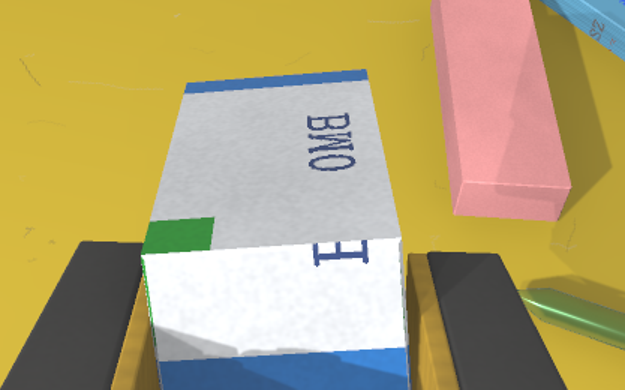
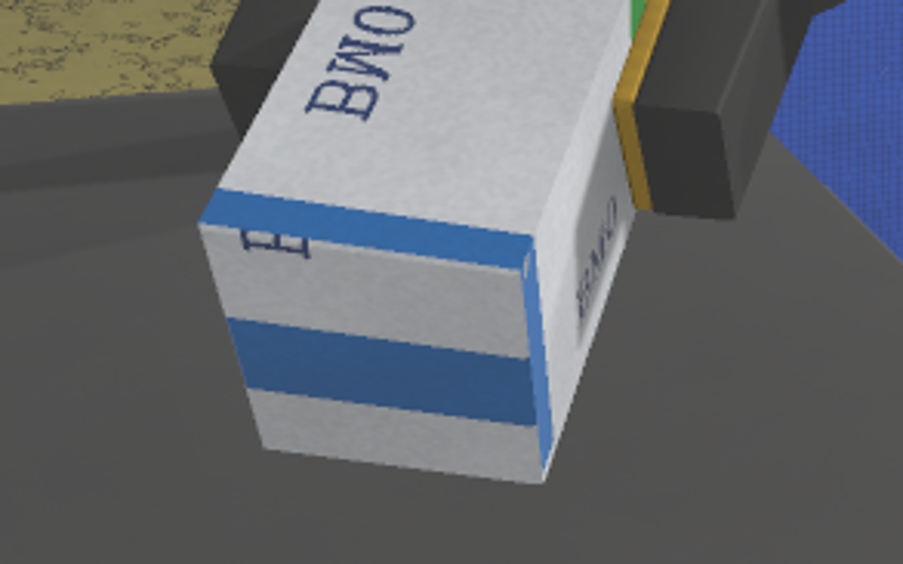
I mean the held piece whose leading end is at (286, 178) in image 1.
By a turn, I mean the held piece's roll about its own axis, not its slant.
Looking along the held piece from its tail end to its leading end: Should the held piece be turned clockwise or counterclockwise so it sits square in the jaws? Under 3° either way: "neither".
Clockwise

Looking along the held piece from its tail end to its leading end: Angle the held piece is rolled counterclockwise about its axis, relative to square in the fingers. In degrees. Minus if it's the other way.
6

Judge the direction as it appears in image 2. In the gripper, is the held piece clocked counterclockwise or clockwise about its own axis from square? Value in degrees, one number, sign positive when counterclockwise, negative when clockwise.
-6
